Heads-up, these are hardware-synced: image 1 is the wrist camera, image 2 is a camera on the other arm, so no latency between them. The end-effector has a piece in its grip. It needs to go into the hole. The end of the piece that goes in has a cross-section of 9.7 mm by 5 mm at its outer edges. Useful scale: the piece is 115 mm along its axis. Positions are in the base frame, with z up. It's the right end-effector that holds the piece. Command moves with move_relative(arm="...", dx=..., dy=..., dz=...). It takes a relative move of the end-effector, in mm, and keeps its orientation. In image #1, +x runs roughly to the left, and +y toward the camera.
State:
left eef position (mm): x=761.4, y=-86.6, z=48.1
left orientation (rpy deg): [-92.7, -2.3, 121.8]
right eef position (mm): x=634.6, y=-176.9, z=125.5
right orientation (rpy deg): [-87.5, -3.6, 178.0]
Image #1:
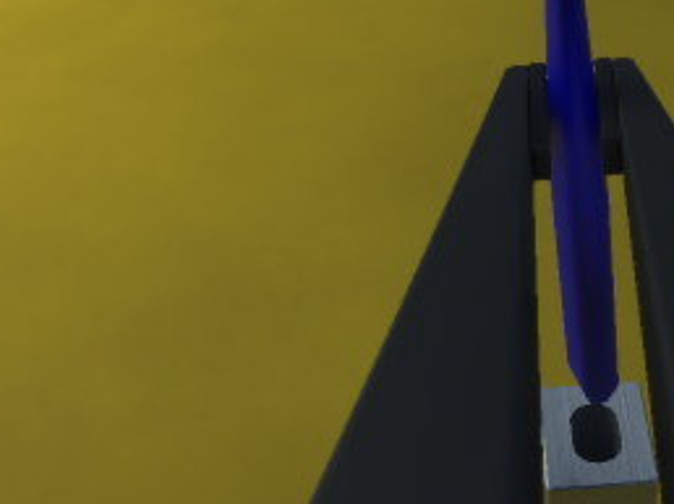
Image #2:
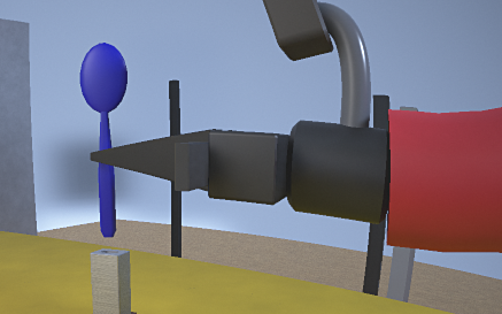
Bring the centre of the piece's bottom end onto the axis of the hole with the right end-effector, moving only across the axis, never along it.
move_relative(arm="right", dx=-0.3, dy=0.4, dz=0.0)

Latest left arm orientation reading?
[-92.7, -2.3, 121.8]
